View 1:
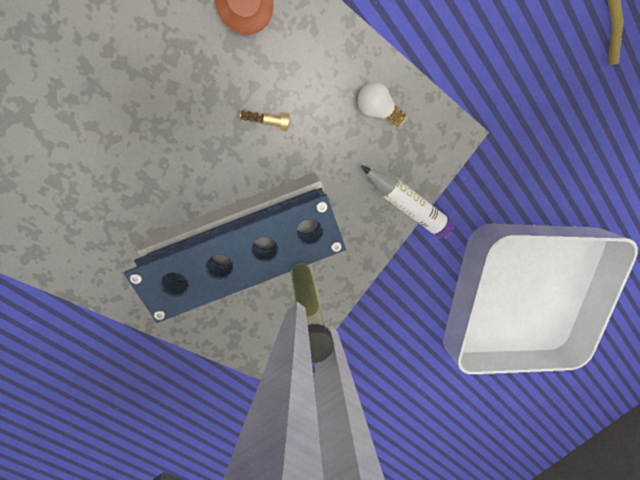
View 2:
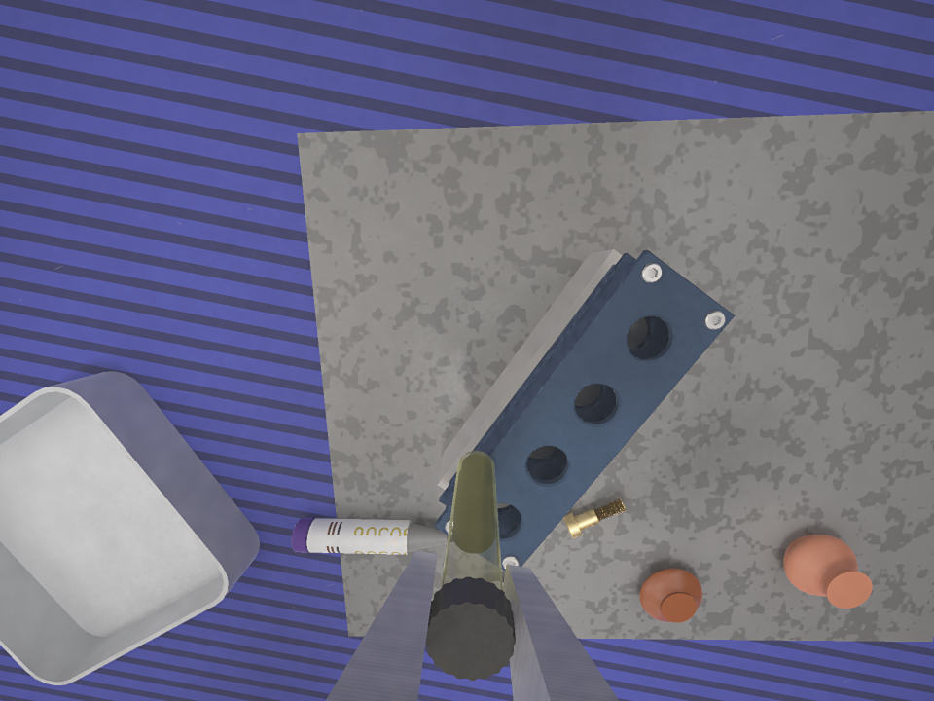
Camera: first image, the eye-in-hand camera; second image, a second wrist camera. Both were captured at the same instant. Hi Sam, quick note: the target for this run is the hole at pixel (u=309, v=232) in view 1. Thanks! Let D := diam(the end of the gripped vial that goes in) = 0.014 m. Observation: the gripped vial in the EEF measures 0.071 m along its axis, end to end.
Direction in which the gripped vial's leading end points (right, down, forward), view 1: [-0.14, -0.39, 0.91]
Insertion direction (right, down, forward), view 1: [-0.15, -0.36, 0.92]
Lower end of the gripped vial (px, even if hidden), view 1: (301, 272)
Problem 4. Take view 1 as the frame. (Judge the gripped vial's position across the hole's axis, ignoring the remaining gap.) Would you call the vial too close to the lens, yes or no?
No
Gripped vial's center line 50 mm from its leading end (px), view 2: (472, 562)
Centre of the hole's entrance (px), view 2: (502, 522)
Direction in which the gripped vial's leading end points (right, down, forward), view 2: [0.04, -0.17, 0.98]
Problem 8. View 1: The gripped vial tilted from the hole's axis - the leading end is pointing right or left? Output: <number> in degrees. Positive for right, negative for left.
1
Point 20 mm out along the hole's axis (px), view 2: (505, 560)
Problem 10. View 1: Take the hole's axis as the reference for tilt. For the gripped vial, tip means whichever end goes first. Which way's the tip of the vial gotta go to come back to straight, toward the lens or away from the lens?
Away
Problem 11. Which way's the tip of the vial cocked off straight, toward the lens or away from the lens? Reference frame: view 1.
Toward
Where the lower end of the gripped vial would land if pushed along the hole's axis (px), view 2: (476, 464)
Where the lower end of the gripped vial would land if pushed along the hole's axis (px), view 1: (301, 270)
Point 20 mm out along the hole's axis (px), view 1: (314, 244)
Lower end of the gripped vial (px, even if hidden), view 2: (476, 466)
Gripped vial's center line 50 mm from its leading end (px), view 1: (309, 319)
